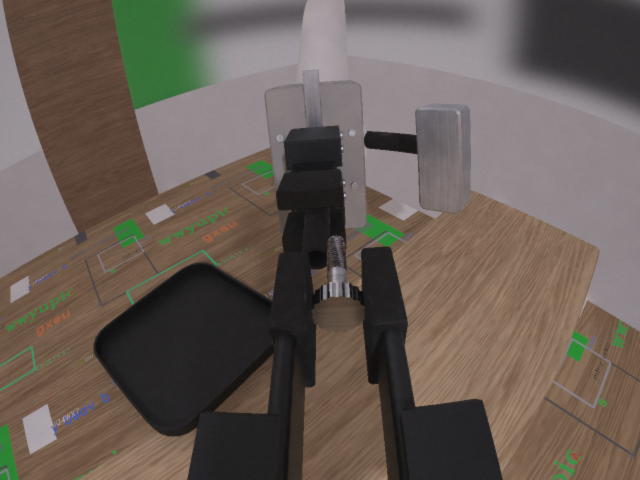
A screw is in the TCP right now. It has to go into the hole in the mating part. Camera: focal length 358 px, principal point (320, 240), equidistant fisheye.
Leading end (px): (336, 242)
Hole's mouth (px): (316, 258)
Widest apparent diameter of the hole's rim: 22 px
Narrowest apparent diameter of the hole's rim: 16 px
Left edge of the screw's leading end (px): (327, 242)
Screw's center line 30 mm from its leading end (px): (338, 312)
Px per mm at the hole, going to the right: 3.0
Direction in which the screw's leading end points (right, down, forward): [0.01, -0.60, 0.80]
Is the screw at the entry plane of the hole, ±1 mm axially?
Yes
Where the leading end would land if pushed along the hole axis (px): (336, 241)
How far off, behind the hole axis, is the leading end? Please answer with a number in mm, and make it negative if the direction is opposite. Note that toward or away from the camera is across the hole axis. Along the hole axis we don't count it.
-7.2
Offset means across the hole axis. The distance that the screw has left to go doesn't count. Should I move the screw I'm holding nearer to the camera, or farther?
I should move it farther.
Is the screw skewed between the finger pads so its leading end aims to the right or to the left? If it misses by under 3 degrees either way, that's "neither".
neither
